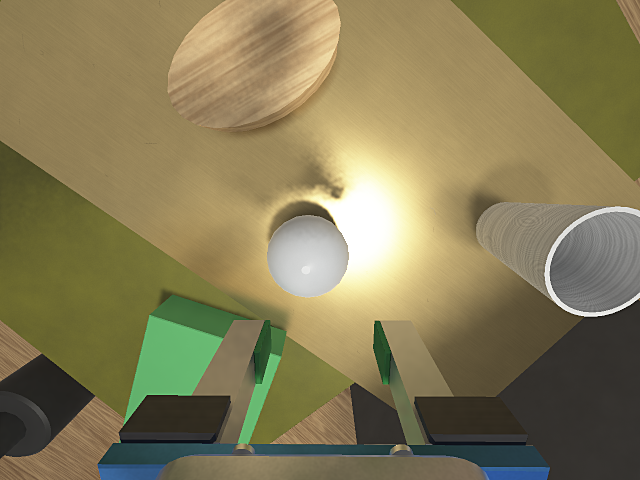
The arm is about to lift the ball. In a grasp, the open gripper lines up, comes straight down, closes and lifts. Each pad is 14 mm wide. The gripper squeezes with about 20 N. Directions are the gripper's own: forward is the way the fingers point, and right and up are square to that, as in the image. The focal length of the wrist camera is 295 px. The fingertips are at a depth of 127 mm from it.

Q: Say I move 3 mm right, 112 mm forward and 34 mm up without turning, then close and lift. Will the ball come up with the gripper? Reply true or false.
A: false

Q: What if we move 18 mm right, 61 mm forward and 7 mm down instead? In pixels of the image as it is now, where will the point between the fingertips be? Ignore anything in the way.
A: (350, 290)

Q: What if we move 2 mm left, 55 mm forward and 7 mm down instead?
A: (319, 294)

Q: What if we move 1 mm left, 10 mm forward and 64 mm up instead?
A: (319, 181)

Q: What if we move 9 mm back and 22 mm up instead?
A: (322, 294)

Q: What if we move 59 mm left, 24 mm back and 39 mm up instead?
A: (137, 268)

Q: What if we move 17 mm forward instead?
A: (322, 314)

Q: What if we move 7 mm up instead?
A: (322, 319)

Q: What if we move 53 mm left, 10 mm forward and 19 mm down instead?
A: (211, 357)
